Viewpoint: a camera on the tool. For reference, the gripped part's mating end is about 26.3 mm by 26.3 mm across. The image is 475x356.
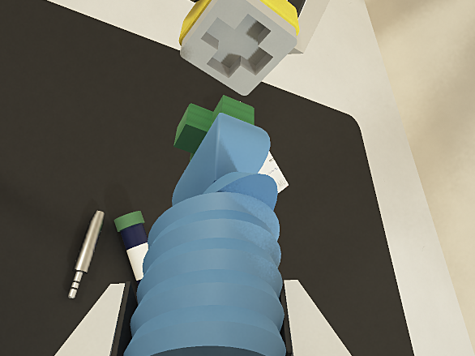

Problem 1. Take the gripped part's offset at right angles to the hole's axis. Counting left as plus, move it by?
-3.9 mm
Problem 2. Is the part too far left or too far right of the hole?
left
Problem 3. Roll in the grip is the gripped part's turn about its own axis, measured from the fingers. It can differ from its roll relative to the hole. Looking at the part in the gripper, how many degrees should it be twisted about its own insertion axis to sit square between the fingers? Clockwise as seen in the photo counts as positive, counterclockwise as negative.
-26°
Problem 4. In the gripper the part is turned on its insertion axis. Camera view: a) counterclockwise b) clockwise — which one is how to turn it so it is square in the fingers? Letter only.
a
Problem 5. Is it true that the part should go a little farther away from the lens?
No
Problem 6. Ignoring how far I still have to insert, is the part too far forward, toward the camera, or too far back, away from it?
It's too far back.
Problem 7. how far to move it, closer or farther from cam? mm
closer, 5.9 mm
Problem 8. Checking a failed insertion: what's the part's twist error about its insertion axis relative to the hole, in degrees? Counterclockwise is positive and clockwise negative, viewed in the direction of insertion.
11°
